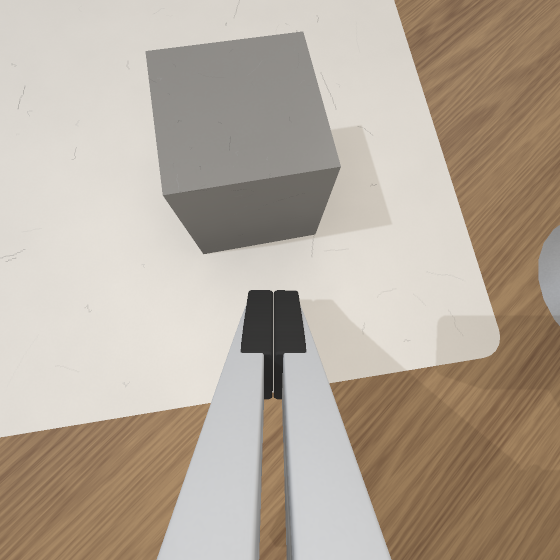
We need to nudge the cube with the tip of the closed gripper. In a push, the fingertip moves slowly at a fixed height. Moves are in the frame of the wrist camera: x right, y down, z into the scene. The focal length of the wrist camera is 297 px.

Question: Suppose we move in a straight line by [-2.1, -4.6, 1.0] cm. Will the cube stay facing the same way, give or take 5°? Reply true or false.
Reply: false

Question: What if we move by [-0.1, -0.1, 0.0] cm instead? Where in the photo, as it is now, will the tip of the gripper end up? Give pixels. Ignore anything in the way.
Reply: [269, 308]

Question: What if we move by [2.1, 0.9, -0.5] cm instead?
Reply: [330, 335]

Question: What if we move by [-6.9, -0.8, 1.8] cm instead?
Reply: [116, 288]

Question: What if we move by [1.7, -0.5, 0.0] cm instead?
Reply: [318, 296]
